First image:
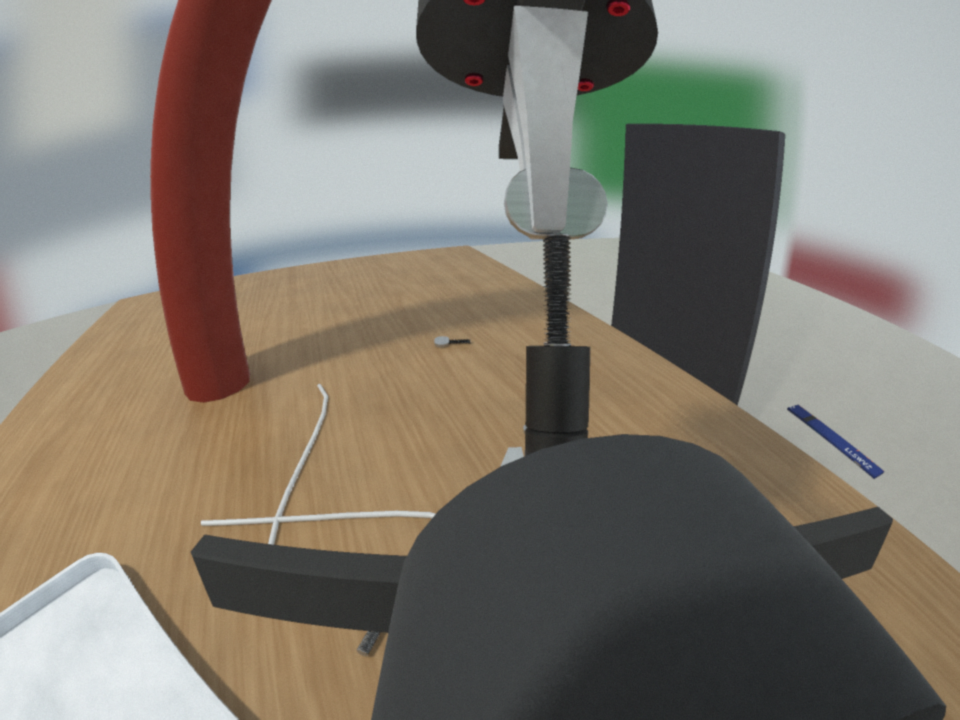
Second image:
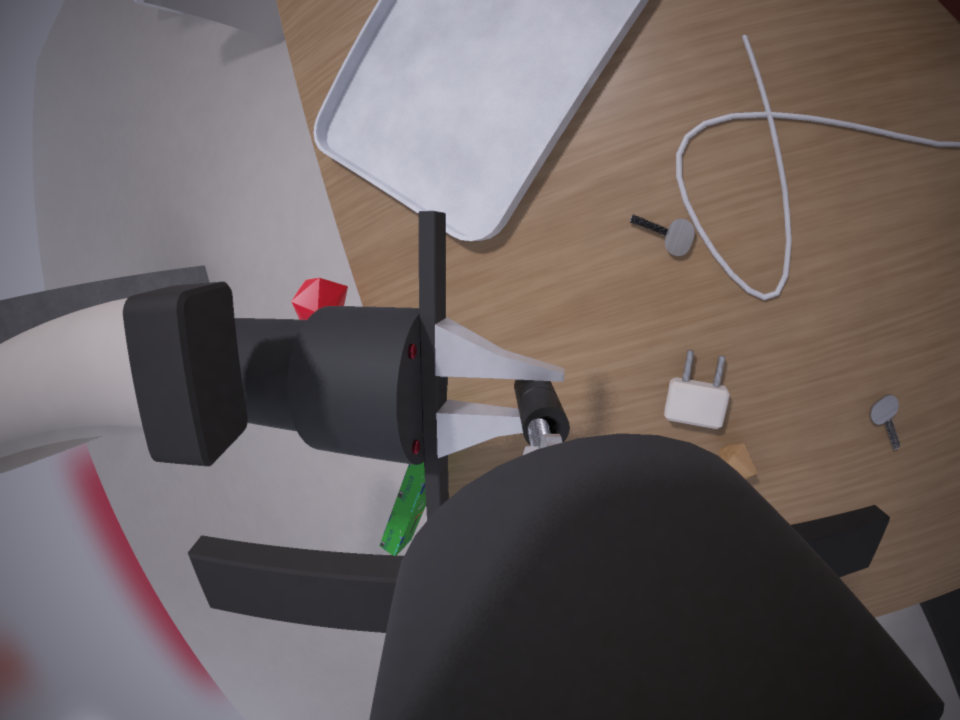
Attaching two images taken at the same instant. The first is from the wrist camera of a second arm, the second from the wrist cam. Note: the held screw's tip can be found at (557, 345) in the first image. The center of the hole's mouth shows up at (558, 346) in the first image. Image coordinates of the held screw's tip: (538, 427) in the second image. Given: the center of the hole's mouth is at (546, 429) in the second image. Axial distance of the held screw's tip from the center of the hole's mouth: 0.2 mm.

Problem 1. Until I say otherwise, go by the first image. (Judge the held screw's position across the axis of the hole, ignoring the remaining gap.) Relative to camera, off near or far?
Near
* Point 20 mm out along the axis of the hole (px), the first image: (557, 252)
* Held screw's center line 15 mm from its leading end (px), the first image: (557, 272)
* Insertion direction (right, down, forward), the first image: [0.00, 1.00, 0.06]
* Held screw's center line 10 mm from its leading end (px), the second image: (541, 442)
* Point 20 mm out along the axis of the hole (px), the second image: (556, 461)
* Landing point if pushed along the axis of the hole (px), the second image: (538, 427)
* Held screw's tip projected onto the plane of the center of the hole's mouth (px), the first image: (557, 346)
